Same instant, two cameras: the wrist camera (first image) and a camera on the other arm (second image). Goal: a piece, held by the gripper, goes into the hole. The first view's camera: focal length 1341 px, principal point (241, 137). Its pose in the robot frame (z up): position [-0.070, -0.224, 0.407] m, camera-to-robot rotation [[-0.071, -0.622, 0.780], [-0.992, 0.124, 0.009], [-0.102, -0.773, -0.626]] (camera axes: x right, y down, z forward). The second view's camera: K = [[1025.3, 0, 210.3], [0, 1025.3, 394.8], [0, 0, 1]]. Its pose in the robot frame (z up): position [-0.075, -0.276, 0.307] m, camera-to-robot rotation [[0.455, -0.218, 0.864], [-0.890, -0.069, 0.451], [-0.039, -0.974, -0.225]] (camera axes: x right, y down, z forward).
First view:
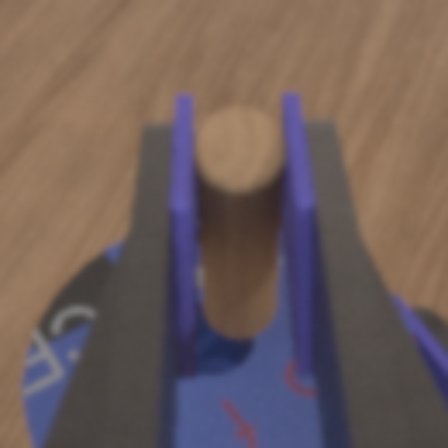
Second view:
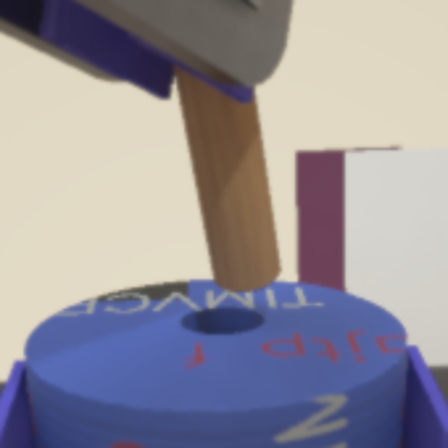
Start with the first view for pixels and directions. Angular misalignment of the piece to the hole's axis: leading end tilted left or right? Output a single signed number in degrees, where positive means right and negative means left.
0
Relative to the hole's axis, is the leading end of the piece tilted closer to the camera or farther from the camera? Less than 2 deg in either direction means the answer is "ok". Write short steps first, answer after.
Leading end at (240, 304)
30 mm back along its center line: (239, 201)
If it were straight, that would be at (238, 134)
The difference has a component of 59.8 px closer to the camera
At about 7.44 px/mm, that's 59.8 / 7.44 = 8.0 mm
Its rear end leans asin(8.0 / 30) = 15° that way, so its leading end points farther from the camera
So: Farther
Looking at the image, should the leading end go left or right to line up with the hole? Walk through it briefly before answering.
Leading end at (240, 304), hole at (210, 337)
Gap along the axis ≈ 6.4 mm
Pushed straight in, it lands at (240, 335)
Its miss has a component of 30.4 px right
Scale that way ≈ 8.16 px/mm
Offset = 30.4 / 8.16 = 3.7 mm
So: Left
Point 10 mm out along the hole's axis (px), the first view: (208, 289)
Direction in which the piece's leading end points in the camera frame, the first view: [0.00, 0.45, 0.89]
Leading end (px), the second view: (247, 276)
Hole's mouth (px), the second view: (222, 320)
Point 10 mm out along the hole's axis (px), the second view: (220, 245)
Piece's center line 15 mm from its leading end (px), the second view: (229, 167)
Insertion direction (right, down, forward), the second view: [0.03, 0.92, 0.39]
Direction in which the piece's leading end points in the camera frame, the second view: [0.17, 0.79, 0.59]
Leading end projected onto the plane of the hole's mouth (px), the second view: (248, 323)
